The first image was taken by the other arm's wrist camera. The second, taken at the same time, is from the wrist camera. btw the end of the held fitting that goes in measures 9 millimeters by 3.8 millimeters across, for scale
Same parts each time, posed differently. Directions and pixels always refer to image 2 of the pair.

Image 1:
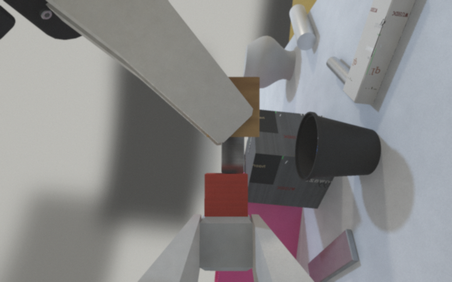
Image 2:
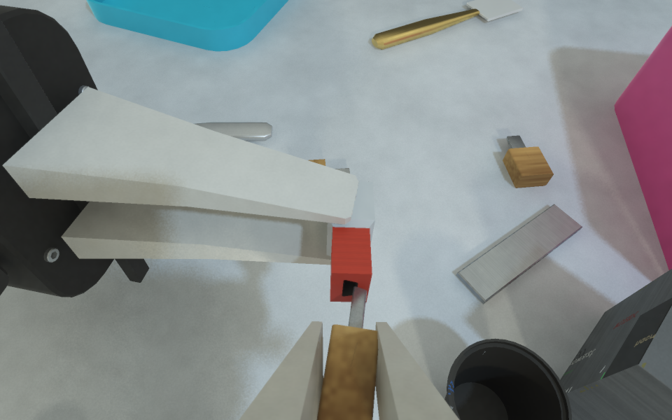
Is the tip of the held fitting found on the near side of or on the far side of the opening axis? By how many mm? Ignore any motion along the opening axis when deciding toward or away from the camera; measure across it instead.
Far side, 3 mm
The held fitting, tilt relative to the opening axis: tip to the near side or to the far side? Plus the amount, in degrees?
Far side, 0.8°
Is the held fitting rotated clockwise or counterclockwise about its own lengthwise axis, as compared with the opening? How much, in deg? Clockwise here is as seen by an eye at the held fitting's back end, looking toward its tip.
Counterclockwise, 0.3°
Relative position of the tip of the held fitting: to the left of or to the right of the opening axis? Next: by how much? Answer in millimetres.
Right, 3 mm

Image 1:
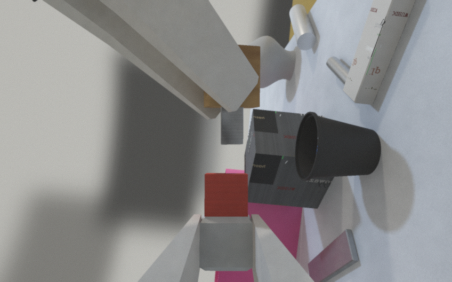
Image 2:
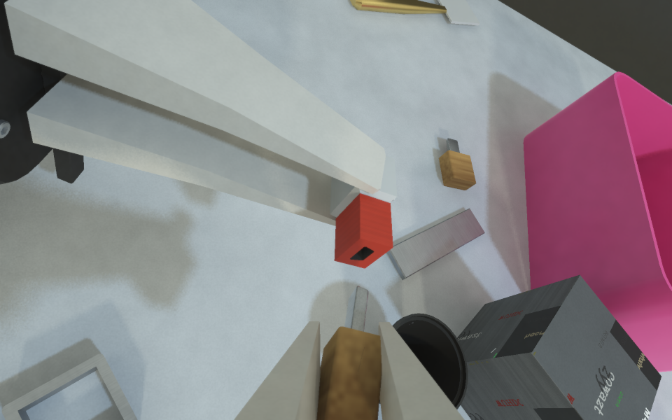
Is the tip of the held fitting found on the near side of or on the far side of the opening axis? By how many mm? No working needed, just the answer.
Far side, 2 mm
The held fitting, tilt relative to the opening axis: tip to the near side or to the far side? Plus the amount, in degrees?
Far side, 4.2°
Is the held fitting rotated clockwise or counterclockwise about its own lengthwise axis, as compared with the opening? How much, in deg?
Counterclockwise, 13.4°
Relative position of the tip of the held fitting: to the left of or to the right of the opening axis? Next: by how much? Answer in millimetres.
Left, 1 mm

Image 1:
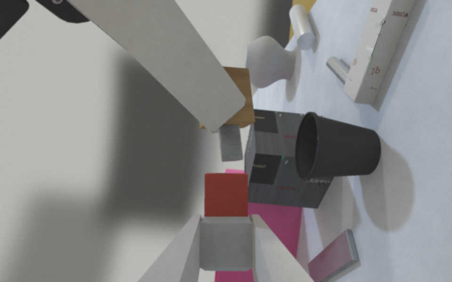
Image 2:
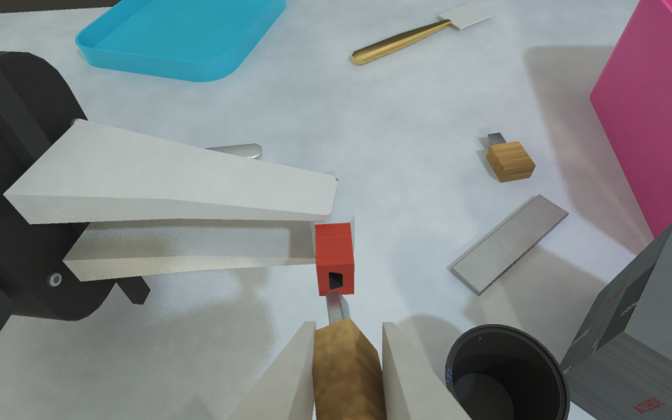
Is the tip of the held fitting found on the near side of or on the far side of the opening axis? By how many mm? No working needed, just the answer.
Far side, 2 mm
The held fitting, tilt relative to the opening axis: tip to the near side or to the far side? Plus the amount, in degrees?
Far side, 6.0°
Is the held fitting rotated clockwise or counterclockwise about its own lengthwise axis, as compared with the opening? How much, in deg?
Counterclockwise, 23.0°
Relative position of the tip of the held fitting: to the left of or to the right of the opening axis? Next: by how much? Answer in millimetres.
0 mm
